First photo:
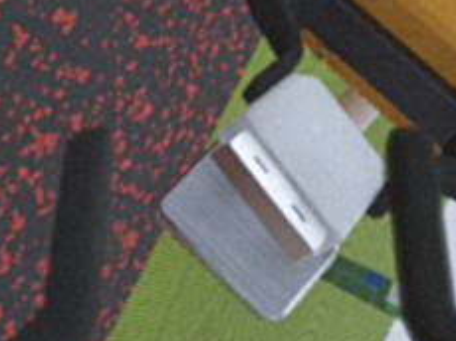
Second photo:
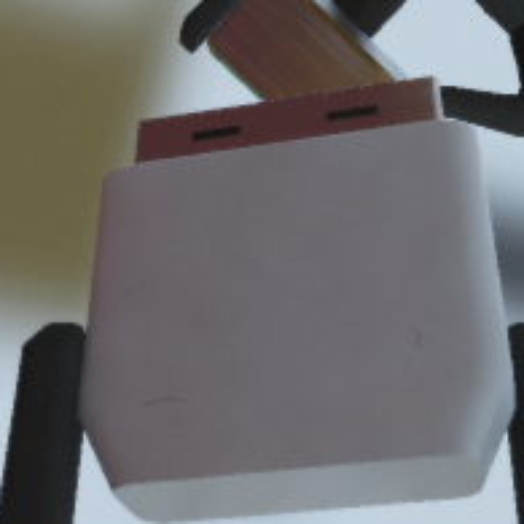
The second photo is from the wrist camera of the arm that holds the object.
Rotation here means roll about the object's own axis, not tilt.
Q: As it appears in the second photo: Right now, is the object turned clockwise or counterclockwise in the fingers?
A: Counterclockwise
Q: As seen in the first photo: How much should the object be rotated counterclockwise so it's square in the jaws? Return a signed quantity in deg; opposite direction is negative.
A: 12
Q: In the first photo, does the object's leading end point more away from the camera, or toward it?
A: Toward
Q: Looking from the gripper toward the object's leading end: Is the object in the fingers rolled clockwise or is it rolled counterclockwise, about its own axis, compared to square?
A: Counterclockwise
